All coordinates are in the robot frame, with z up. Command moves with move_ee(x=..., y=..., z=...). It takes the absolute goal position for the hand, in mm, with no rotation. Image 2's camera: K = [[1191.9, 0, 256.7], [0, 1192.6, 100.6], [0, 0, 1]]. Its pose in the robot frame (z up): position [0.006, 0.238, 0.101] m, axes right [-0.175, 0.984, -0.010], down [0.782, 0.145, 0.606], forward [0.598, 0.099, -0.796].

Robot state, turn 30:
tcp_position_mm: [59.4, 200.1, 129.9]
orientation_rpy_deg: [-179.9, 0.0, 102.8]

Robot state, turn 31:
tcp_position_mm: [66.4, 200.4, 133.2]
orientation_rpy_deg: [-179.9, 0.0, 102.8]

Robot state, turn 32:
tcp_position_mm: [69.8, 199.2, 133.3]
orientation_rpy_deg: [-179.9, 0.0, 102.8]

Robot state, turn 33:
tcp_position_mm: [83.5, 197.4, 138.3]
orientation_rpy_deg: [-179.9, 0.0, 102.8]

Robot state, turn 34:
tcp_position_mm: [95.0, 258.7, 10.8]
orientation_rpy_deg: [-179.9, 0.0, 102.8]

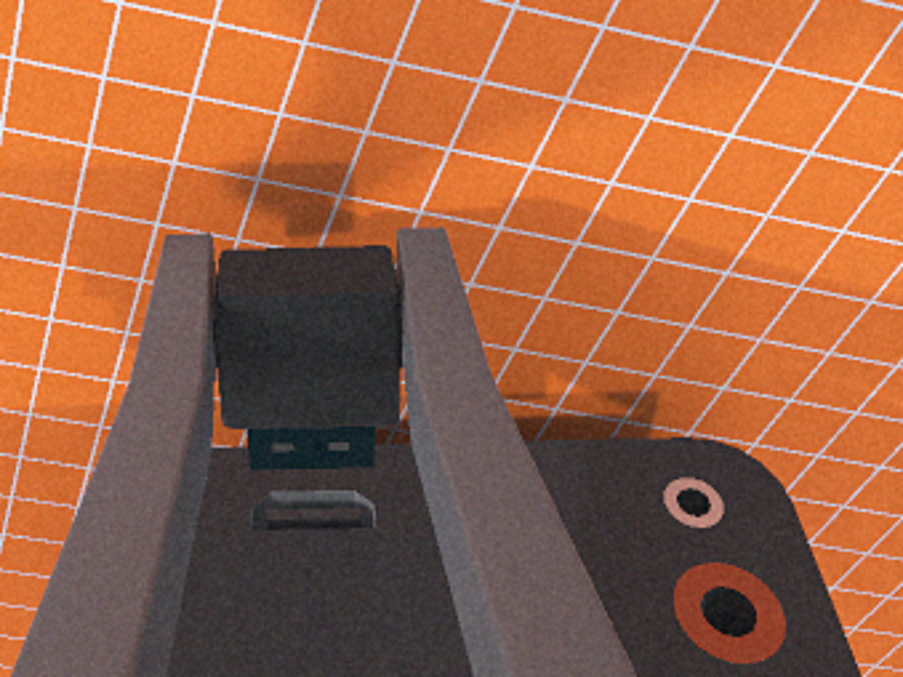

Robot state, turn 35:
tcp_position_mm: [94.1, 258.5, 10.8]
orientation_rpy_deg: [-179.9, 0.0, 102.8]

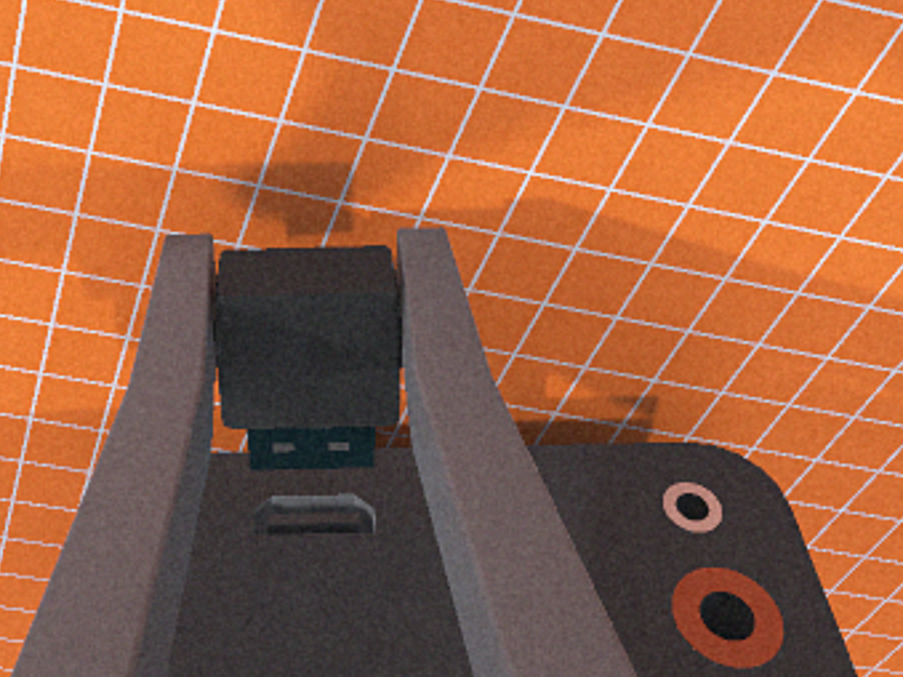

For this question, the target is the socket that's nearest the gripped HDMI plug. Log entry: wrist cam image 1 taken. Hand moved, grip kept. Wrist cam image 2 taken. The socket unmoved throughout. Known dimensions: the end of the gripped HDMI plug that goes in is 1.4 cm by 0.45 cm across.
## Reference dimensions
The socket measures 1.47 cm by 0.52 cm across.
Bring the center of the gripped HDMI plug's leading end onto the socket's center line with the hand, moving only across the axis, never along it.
move_ee(x=94.1, y=258.5, z=10.8)
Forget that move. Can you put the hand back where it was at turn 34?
move_ee(x=95.0, y=258.7, z=10.8)
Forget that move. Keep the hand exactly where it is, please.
move_ee(x=94.1, y=258.5, z=10.8)
